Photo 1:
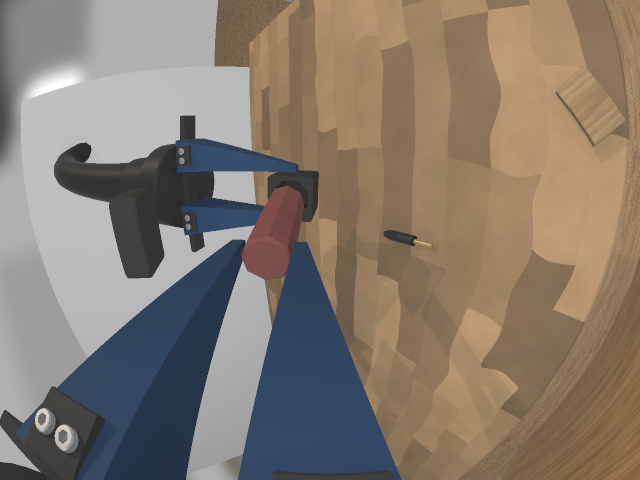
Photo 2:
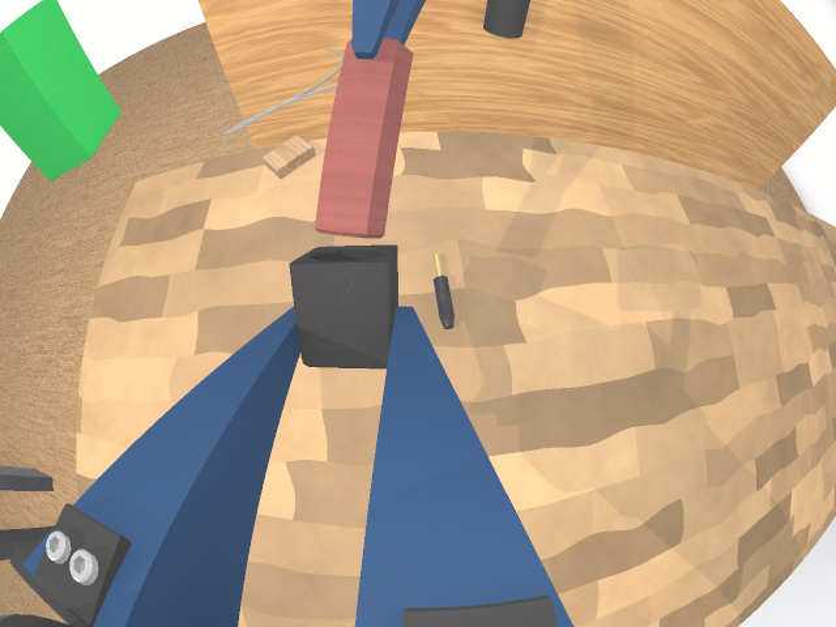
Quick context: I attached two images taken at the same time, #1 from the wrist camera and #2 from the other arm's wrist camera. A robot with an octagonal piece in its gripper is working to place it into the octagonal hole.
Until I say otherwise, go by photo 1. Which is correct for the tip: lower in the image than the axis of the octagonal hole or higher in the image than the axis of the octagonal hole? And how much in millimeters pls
lower, 1 mm
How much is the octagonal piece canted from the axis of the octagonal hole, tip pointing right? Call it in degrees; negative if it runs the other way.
-4.6
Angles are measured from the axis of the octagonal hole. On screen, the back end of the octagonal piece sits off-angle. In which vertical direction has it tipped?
Down
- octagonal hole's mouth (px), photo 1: [289, 198]
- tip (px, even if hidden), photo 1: [286, 202]
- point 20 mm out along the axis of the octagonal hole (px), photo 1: [282, 206]
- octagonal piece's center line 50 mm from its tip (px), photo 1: [271, 243]
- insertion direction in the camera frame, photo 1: [0.10, -0.38, 0.92]
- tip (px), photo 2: [348, 234]
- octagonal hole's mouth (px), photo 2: [348, 253]
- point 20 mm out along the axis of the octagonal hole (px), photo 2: [345, 190]
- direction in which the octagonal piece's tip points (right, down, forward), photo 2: [-0.14, 0.95, 0.27]
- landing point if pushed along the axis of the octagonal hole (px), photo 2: [349, 253]
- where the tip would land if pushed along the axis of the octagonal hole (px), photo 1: [288, 199]
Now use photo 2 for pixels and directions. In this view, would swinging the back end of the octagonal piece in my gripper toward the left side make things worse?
No
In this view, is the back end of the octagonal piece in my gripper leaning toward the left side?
No
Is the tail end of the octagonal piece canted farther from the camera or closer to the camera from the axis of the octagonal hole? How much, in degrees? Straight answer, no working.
farther, 3.2°
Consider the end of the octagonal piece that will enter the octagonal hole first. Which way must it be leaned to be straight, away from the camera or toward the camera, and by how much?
Away from the camera, 3.2°
